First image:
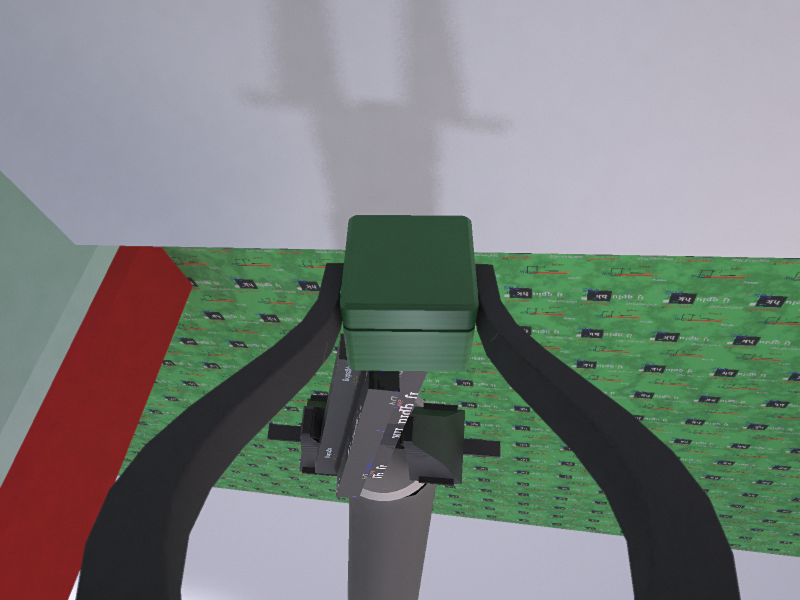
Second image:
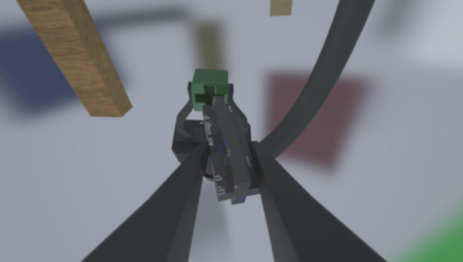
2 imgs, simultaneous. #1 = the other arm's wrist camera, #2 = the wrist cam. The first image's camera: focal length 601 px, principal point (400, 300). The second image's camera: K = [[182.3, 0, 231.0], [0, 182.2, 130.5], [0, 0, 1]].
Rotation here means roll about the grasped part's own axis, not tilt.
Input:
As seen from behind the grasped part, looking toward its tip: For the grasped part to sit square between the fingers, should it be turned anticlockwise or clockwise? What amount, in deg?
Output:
anticlockwise, 5.3 degrees
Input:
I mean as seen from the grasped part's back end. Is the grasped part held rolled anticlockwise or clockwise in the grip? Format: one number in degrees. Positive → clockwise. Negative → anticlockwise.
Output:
5.3
